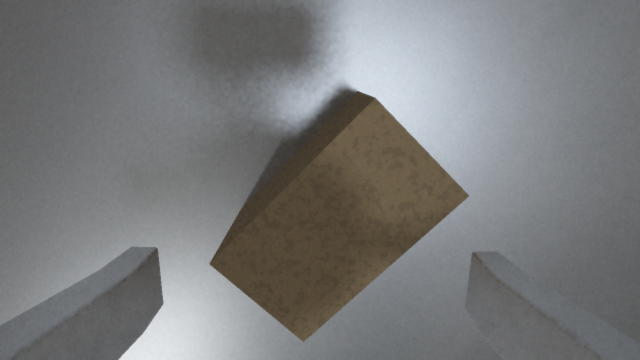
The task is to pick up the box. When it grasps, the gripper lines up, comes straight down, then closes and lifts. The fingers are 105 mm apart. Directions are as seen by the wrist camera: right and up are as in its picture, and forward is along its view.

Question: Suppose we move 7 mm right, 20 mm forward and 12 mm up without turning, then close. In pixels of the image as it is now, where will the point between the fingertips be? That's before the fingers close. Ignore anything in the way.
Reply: (333, 235)

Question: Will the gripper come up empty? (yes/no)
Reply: yes

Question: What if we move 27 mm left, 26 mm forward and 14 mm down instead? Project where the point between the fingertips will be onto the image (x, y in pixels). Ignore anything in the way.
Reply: (249, 295)

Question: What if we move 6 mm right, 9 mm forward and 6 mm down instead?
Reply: (331, 288)
